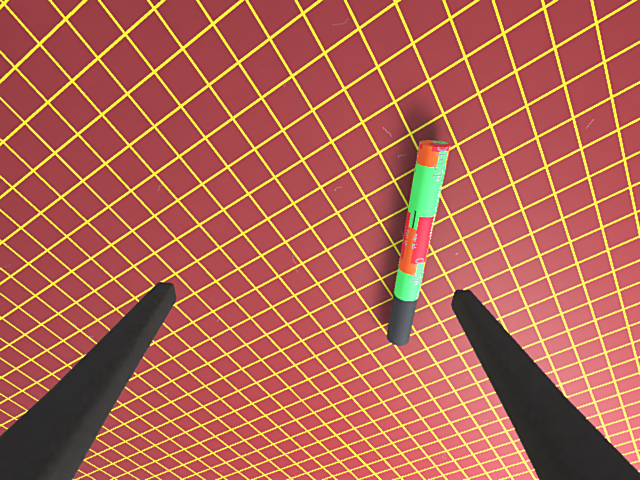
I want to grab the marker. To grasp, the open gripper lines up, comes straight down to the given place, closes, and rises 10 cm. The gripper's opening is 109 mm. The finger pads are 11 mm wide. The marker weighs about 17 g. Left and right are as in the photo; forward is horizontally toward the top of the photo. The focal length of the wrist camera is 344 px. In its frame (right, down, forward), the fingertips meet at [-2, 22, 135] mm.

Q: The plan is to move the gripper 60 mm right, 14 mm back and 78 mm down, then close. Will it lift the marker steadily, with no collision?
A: Yes

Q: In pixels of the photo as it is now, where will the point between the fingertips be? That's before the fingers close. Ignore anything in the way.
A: [415, 234]
